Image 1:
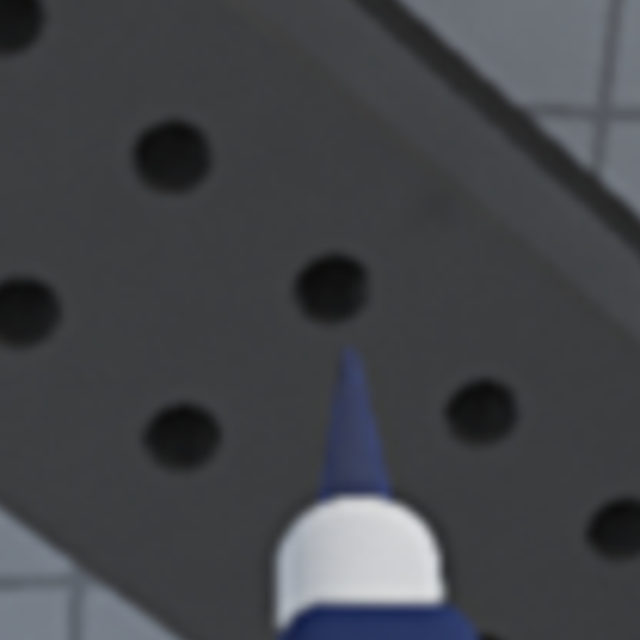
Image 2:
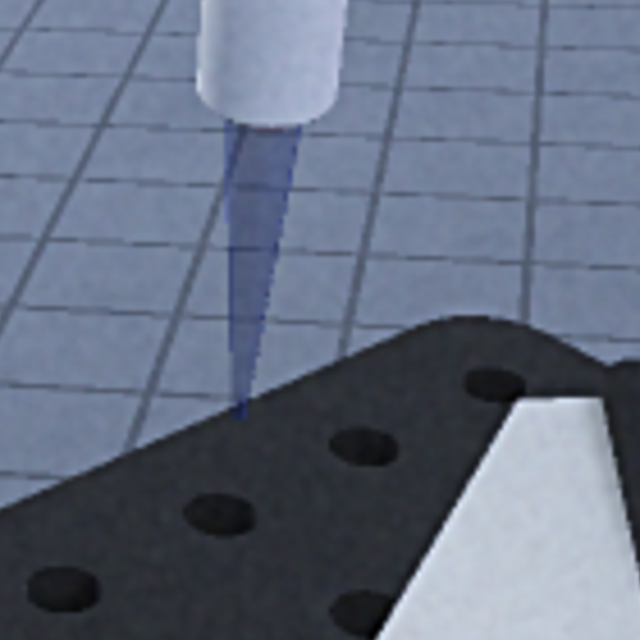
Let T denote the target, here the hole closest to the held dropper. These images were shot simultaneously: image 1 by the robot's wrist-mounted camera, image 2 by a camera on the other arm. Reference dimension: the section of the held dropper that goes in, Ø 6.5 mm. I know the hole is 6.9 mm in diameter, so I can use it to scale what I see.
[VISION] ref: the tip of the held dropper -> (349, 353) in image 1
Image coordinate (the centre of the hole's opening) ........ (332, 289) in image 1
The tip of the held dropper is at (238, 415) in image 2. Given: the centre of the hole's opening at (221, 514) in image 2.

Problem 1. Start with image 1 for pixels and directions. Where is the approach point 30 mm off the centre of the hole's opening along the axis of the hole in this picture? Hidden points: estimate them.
(394, 453)
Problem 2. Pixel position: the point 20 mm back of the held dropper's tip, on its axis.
(353, 469)
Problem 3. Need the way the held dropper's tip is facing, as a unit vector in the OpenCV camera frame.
[-0.02, -0.41, 0.91]
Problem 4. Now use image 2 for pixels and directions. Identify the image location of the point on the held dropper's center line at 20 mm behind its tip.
(253, 235)
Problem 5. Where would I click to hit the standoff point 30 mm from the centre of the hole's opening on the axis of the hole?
(246, 225)
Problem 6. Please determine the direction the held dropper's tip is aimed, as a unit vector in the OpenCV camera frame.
[-0.03, 0.77, 0.64]
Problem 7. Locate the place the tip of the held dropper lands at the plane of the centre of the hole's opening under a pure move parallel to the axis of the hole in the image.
(229, 517)
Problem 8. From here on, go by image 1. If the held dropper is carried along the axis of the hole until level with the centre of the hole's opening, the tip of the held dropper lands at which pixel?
(328, 297)
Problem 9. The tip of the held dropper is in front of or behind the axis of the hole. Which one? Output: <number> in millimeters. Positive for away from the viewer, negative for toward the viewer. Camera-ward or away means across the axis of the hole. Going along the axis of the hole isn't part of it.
1
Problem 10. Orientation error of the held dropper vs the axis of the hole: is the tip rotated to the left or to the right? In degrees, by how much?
8° right
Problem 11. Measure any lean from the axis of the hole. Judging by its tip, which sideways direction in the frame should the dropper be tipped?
Left
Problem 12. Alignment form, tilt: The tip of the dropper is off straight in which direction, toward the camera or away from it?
The tip is off straight by 3° away from the camera.
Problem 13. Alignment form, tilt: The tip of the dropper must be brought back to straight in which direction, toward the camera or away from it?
The tip must be brought back 3° toward the camera.
